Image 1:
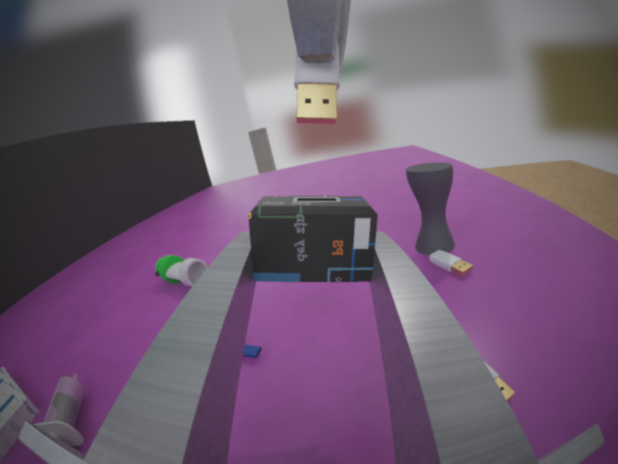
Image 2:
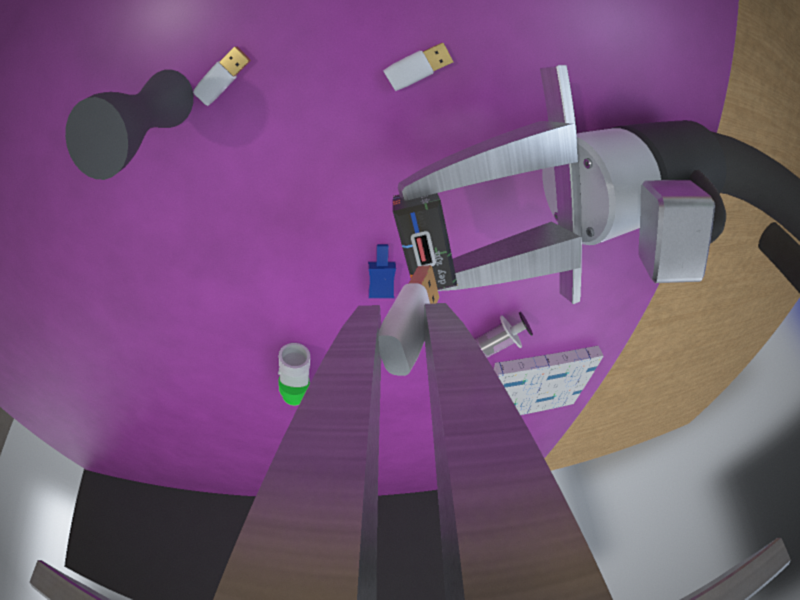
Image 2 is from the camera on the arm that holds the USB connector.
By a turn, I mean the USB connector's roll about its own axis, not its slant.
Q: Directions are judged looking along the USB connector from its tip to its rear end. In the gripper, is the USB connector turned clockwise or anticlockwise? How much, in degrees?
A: Clockwise, 14 deg
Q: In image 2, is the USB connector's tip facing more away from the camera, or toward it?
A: Away
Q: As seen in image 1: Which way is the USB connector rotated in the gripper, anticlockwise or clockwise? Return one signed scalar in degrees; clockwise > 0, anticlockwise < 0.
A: +14
